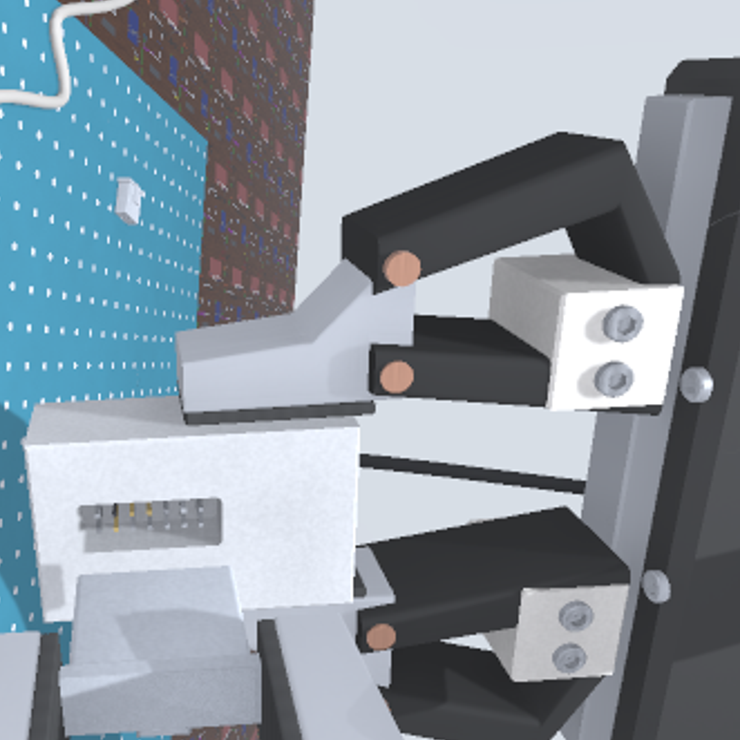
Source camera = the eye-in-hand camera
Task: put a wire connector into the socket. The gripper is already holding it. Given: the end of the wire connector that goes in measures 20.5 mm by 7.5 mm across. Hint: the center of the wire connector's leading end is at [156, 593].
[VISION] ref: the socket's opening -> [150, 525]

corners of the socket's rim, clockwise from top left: [75, 505], [221, 497], [222, 545], [79, 553]
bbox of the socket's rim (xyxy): [75, 497, 222, 553]
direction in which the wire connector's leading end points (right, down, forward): [-0.05, -0.36, 0.93]
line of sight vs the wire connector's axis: 35°
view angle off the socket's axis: 30°
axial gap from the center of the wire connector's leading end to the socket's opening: 11 mm
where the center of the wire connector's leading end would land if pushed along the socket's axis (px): [153, 547]

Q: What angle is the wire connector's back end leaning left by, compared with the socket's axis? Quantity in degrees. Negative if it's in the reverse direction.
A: 0

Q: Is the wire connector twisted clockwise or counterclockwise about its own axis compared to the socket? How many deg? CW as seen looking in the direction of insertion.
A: 0°

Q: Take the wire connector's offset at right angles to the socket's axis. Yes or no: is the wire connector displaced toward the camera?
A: No

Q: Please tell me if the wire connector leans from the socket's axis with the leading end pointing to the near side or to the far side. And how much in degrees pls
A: 0°
